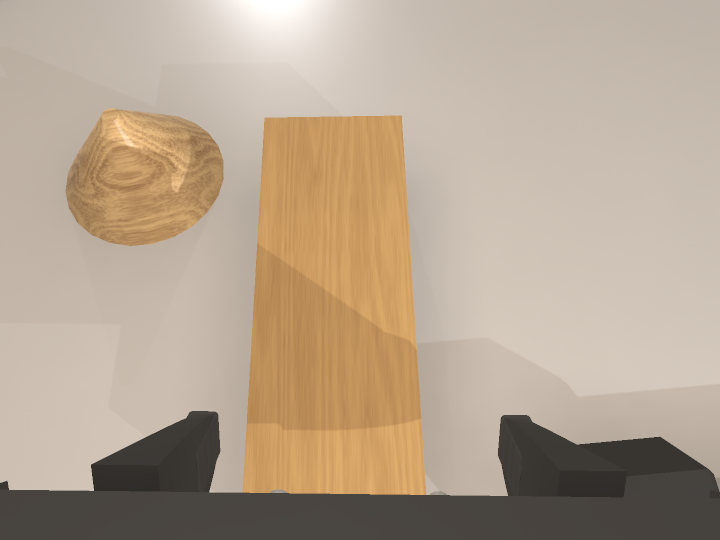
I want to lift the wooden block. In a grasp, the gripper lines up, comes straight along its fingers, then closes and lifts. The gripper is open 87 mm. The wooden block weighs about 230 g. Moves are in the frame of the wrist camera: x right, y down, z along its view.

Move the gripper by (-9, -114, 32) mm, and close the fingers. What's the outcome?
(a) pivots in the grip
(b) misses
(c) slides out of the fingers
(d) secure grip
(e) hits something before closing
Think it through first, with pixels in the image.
Open fingertips: (215, 96) and (452, 98)
Their height above the table: 76 mm
Way in: clear.
Between the pads: nothing. They close 52 mm to the side of it.
Answer: b
